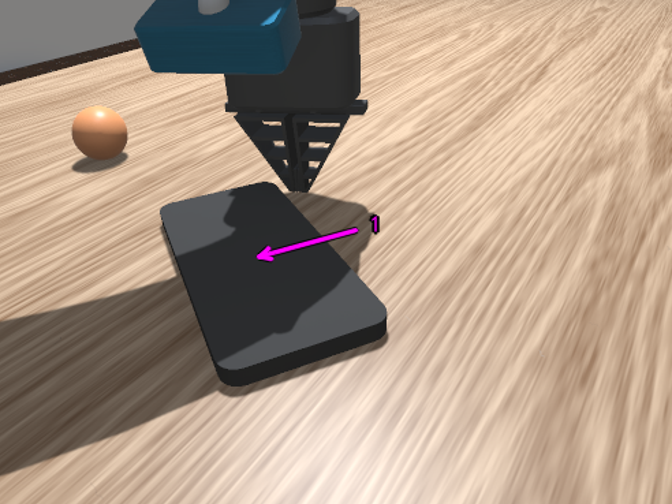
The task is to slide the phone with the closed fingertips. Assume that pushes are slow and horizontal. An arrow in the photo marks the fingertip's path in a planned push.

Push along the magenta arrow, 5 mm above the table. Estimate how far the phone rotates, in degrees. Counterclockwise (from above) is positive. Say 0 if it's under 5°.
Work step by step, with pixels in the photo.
The push goes from [355, 230] to [259, 256].
In the photo, it goes mostly left.
The center of mass is at [253, 258].
The push's line passes through the center of mass.
Pushing left, through the center of mass, slides it with almost no turn.
Answer: 0
